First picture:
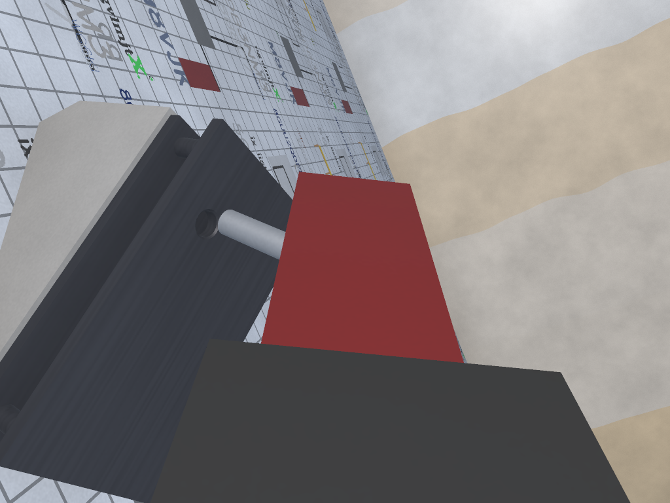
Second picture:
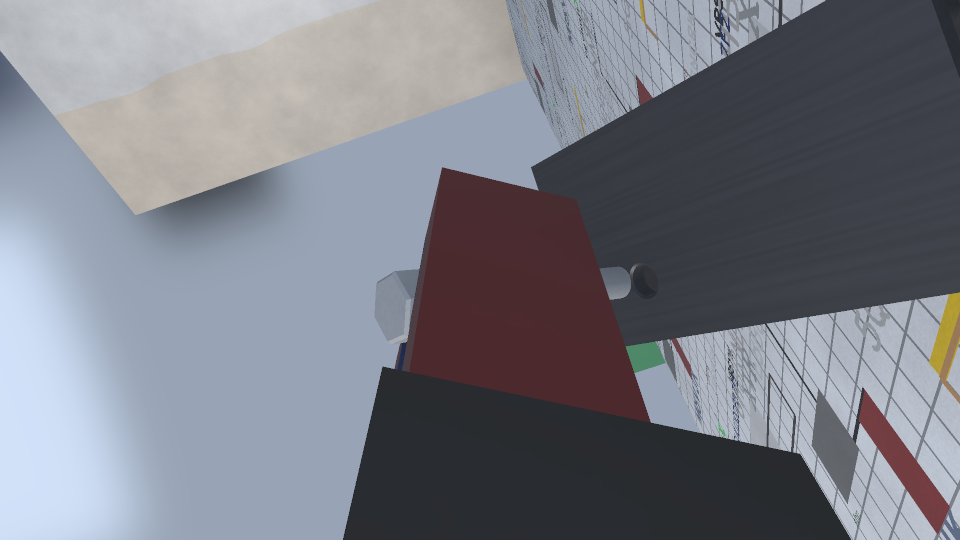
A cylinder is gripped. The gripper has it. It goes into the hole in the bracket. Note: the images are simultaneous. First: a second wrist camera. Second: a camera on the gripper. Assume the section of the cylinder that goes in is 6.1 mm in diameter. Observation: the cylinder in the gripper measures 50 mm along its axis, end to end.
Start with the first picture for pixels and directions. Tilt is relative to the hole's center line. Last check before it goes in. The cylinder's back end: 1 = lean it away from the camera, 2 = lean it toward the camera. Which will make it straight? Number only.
2
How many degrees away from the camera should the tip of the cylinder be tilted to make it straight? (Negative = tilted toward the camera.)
7°
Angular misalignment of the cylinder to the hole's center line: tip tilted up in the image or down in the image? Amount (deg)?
Up, 8 degrees
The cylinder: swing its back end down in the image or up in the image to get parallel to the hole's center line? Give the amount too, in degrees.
Up, 8 degrees
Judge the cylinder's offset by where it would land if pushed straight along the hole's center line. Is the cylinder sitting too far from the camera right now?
Yes
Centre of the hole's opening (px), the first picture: [207, 224]
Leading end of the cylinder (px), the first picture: [227, 222]
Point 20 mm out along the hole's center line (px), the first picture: [269, 239]
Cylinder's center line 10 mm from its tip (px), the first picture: [259, 236]
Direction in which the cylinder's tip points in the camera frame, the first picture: [-0.82, -0.34, 0.47]
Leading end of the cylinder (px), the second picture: [618, 282]
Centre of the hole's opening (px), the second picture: [643, 281]
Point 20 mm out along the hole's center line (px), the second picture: [566, 310]
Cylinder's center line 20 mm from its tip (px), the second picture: [540, 291]
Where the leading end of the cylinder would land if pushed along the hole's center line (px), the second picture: [633, 277]
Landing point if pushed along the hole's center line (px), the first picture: [215, 219]
